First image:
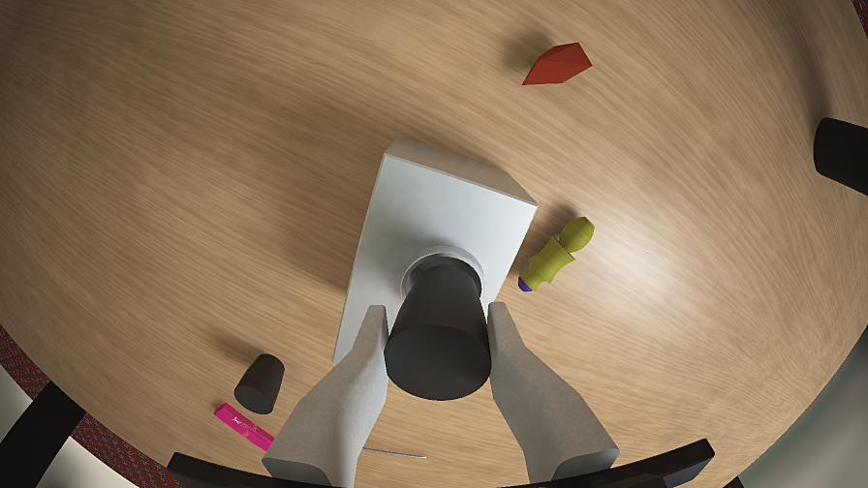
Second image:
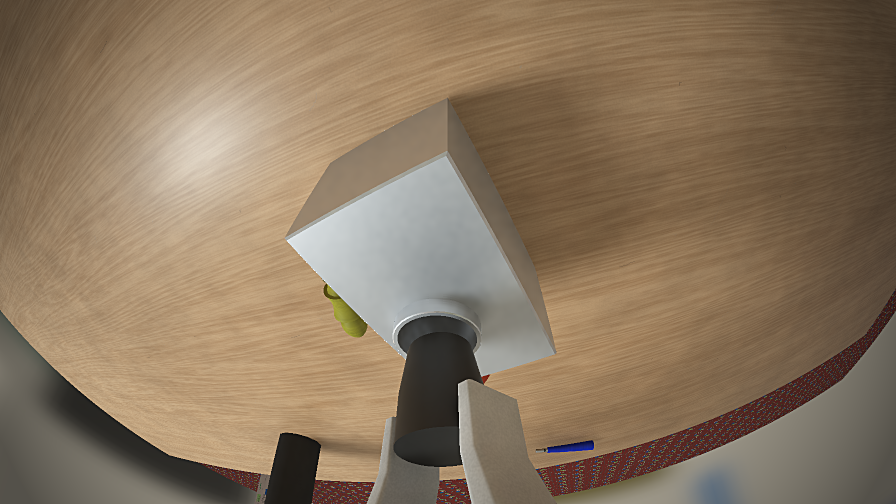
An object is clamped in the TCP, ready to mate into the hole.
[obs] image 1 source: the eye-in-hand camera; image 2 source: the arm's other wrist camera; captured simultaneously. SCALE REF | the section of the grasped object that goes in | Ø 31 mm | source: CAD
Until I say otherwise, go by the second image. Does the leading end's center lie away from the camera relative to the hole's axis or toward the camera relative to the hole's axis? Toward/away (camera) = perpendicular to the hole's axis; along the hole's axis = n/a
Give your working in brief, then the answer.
The second image: leading end at (440, 353), hole at (437, 341)
The first image: leading end at (445, 292), hole at (443, 291)
Let g be the gap along the axis, d the offset away from the second image's camera, and s the offset to the right in the second image
s ≈ 1.3 mm
In the second image it looks 4.8 mm out along the axis: 0.8 g + 0.59 d = 4.8
In the first image it looks 0.7 mm out along the axis: 0.53 g - 0.53 d - 0.67 s = 0.7
Solving: g = 4.7 mm, d = 1.7 mm
So: away

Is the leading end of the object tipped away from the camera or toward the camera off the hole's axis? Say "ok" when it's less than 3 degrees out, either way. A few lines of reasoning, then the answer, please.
If it were straight, the object would be seen about 55° from end-on
It's seen about 51° from end-on
Its tail end leans 55 - 51 = 4° toward the camera, so its leading end points away from the camera
So: away

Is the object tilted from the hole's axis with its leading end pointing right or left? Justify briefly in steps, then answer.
Leading end at (440, 353)
30 mm back along its center line: (443, 420)
If it were straight, that would be at (439, 423)
The difference has a component of 4.3 px right
At about 2.95 px/mm, that's 4.3 / 2.95 = 1.5 mm
Its tail end leans asin(1.5 / 30) = 3° that way, so its leading end points left
So: left

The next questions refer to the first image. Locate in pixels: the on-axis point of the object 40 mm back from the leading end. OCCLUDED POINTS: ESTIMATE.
(436, 364)

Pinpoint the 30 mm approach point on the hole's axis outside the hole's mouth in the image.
(446, 337)

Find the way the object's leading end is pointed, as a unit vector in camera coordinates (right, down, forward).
[0.09, -0.42, 0.90]

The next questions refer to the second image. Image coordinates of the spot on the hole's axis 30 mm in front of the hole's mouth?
(435, 409)

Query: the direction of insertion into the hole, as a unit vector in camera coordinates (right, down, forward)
[0.00, -0.63, 0.78]

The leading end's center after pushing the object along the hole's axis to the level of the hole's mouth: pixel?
(440, 343)

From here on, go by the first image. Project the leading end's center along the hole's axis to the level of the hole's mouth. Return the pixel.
(444, 286)
